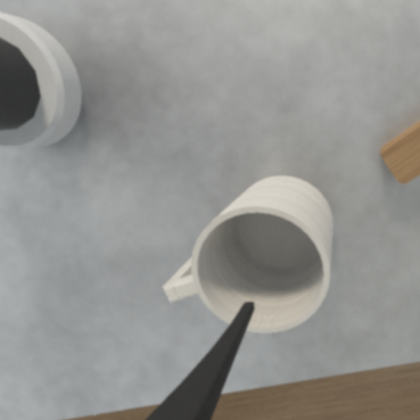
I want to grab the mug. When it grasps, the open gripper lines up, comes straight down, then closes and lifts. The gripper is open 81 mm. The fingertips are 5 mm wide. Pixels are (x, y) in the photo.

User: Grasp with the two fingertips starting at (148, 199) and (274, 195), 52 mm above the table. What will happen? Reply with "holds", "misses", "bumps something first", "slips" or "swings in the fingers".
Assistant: bumps something first
